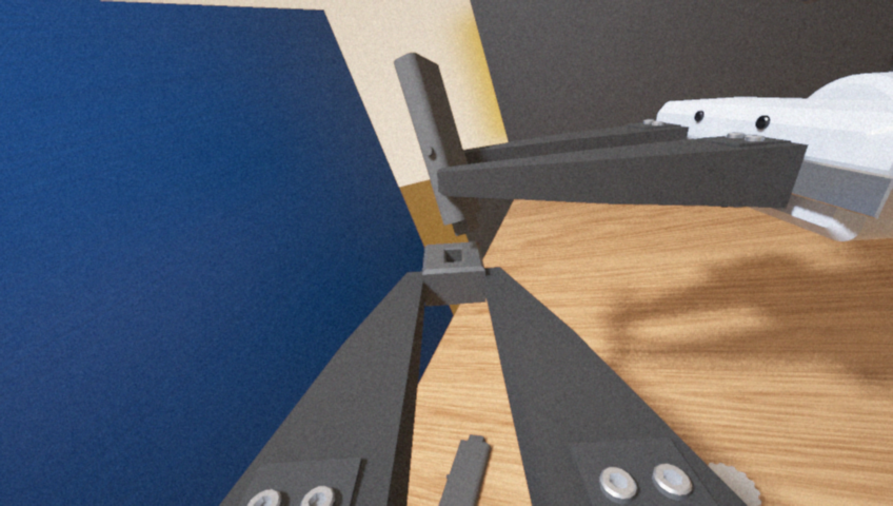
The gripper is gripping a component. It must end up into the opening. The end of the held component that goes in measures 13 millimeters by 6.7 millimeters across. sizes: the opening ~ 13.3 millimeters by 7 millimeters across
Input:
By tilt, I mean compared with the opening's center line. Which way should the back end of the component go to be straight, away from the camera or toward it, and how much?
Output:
Toward the camera, 14 degrees.

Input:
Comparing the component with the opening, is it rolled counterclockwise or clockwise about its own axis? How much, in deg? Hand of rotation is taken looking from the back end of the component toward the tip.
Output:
20° clockwise

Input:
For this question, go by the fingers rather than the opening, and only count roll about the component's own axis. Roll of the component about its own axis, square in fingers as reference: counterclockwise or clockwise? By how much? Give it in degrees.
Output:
19° clockwise

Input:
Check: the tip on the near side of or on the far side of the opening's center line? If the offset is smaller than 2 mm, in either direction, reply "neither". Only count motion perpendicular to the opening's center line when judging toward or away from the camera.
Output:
far side

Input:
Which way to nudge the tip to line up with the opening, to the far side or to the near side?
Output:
near side
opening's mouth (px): [453, 254]
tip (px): [467, 231]
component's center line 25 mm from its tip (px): [450, 173]
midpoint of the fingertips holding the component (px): [438, 171]
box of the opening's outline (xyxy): [445, 247, 462, 261]
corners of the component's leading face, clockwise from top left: [456, 236], [465, 230], [478, 226], [470, 232]
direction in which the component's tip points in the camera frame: [0.29, 0.94, 0.18]
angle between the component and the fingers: 104°
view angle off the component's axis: 83°
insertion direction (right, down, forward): [0.06, 0.90, 0.42]
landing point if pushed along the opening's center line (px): [468, 248]
